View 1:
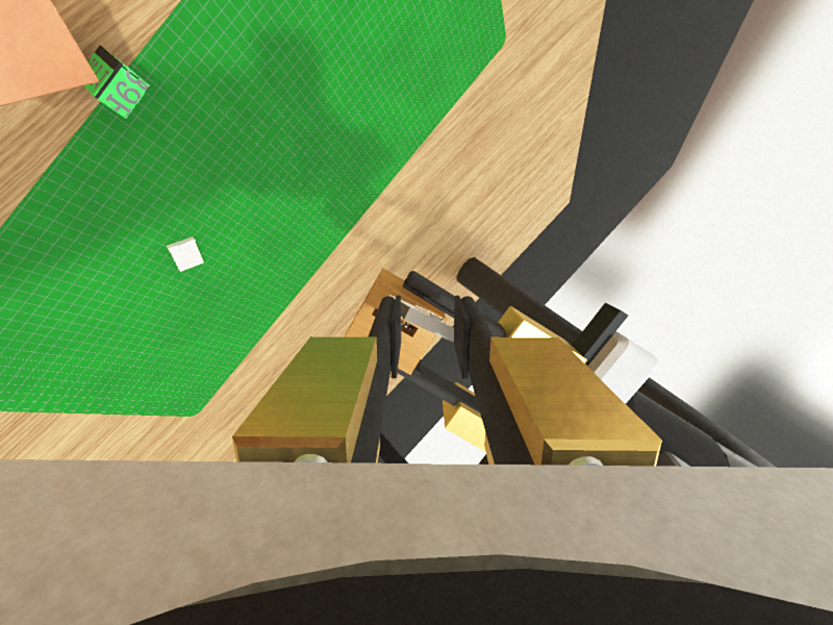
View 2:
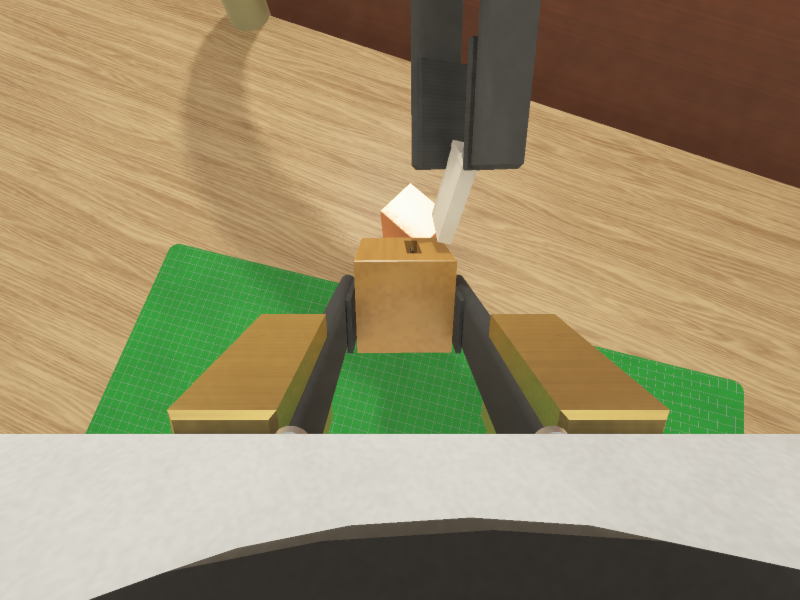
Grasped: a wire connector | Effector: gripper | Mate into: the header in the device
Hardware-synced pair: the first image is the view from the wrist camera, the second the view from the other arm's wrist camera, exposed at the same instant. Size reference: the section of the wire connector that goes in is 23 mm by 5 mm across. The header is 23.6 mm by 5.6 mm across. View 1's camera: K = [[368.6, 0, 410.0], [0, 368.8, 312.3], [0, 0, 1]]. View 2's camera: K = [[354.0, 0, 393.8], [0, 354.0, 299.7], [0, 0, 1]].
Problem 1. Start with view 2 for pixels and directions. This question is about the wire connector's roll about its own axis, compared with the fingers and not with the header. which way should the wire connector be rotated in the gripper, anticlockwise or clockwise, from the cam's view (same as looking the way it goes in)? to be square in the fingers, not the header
anticlockwise

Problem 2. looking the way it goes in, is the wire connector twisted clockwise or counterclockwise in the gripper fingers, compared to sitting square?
clockwise

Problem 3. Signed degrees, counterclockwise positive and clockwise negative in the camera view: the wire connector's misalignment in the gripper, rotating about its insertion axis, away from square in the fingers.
-29°

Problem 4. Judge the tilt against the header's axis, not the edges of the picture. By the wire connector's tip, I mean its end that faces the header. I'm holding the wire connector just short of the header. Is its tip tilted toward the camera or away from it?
Away from the camera.

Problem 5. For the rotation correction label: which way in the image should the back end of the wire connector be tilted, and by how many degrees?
Left, 14°

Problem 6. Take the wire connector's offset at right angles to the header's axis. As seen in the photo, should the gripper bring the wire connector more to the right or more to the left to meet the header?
It should bring it more to the left.
